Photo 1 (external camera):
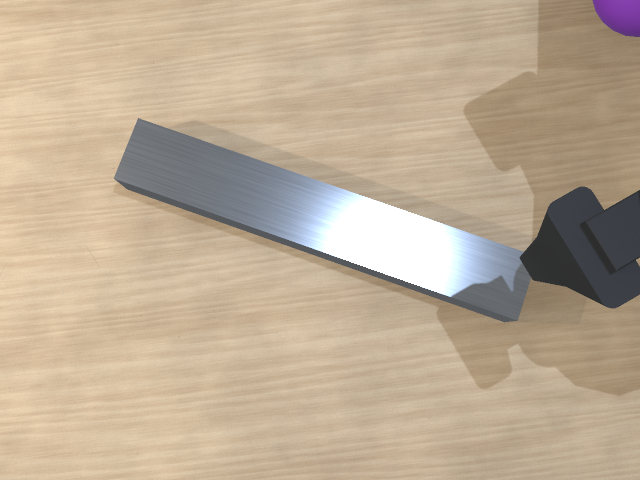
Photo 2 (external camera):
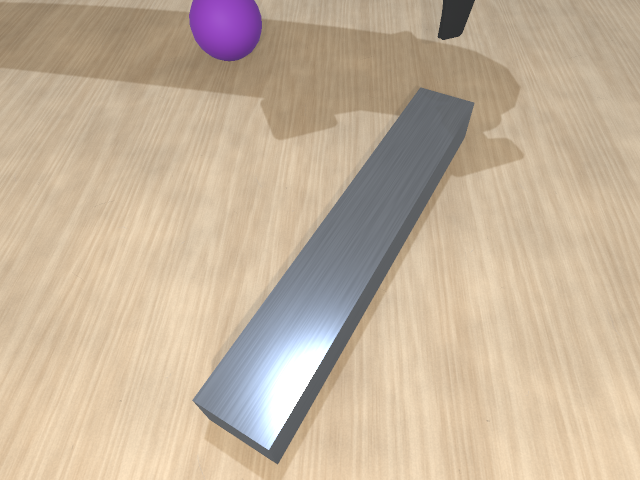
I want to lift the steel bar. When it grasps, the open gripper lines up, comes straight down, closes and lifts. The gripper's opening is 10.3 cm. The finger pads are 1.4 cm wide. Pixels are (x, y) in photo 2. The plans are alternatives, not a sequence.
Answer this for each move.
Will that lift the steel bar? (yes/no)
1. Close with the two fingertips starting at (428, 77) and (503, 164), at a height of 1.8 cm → no
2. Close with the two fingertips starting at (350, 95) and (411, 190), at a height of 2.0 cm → no
